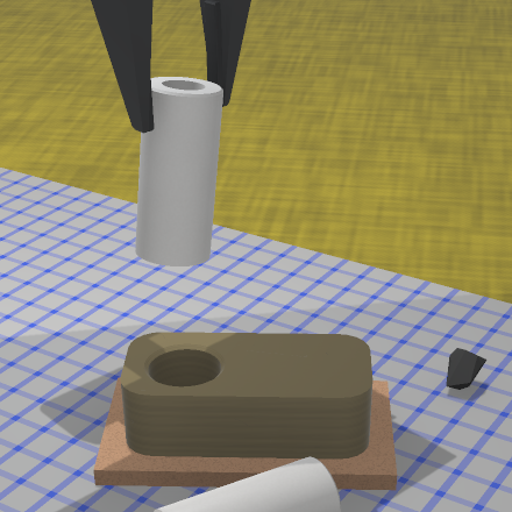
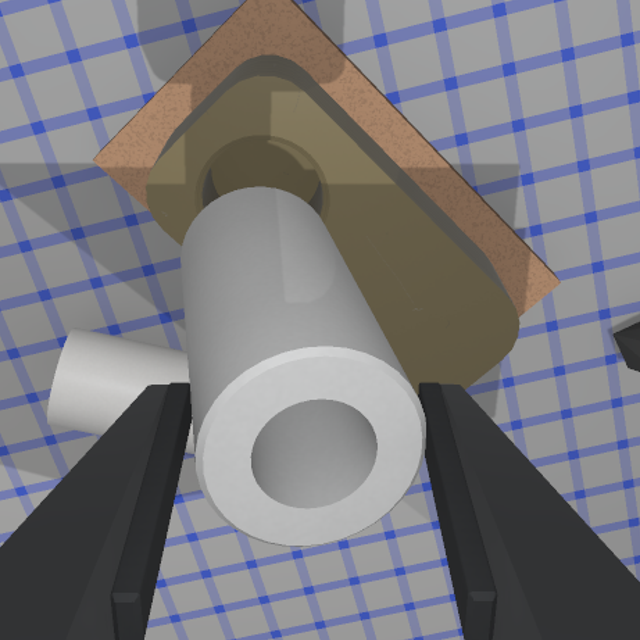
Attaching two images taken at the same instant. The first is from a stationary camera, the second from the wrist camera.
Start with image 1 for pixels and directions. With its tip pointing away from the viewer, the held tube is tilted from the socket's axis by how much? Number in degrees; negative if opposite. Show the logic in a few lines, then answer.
If it were straight, the held tube would be seen about 64° from end-on
It's seen about 70° from end-on
Its back end leans 70 - 64 = 6° away from the viewer, so its tip points toward the viewer
Answer: -6

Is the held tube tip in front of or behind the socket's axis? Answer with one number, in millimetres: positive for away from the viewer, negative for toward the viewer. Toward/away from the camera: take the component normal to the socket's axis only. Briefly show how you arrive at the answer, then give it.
Image 1: tip at [172, 253], socket at [184, 364]
Image 2: tip at [257, 259], socket at [262, 200]
Let g be the gap along the axis, d the offset away from image 1's camera, and s the offset to the right in image 1
s ≈ -1.9 mm
In image 1 it looks 37.0 mm out along the axis: 0.85 g + 0.52 d = 37.0
In image 2 it looks 9.6 mm out along the axis: 0.33 g - 0.81 d + 0.49 s = 9.6
Solving: g = 41.2 mm, d = 3.8 mm
Answer: 3.8

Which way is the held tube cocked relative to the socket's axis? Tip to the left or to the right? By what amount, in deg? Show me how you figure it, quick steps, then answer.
Tip at [172, 253]
50 mm back along its center line: [182, 100]
If it were straight, that would be at [164, 104]
The difference has a component of 18.8 px to the right
At about 3.26 px/mm, that's 18.8 / 3.26 = 5.8 mm
Its back end leans asin(5.8 / 50) = 7° that way, so its tip points to the left
Answer: Left, 7 deg
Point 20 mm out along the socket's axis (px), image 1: [181, 314]
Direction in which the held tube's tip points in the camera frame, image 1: [-0.10, 0.88, 0.47]
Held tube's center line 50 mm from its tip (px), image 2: [307, 430]
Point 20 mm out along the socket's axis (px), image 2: [258, 235]
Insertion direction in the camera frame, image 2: [-0.02, -0.36, 0.93]
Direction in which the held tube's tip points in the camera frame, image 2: [-0.17, -0.35, 0.92]
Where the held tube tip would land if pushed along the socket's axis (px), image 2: [265, 182]
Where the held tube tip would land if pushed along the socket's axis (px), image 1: [178, 359]
